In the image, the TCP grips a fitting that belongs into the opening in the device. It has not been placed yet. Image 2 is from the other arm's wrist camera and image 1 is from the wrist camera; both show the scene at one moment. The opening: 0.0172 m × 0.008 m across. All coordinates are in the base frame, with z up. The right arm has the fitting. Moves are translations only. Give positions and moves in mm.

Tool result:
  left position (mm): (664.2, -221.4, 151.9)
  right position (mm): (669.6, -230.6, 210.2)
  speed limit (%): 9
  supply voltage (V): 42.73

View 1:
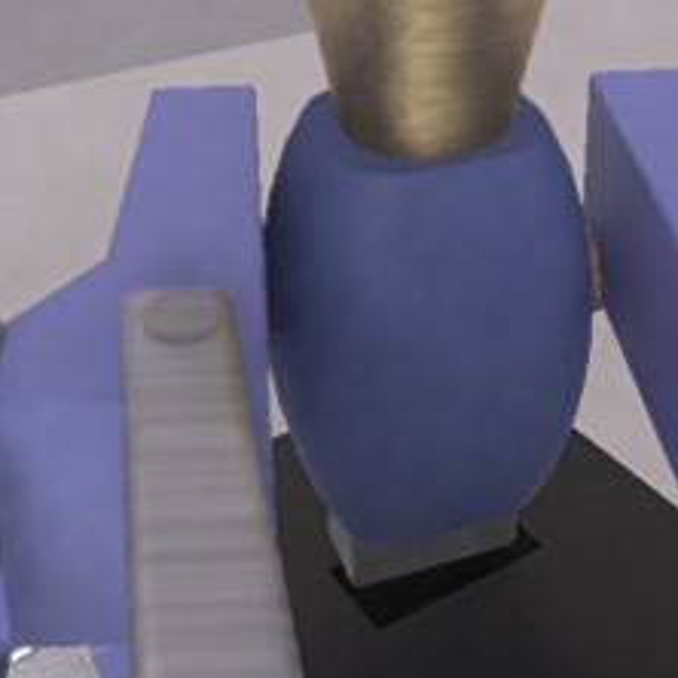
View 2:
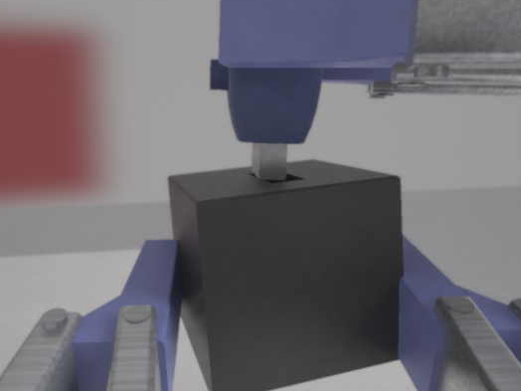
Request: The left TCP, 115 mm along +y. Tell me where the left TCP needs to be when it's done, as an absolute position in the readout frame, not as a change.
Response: (664.2, -106.4, 151.9)
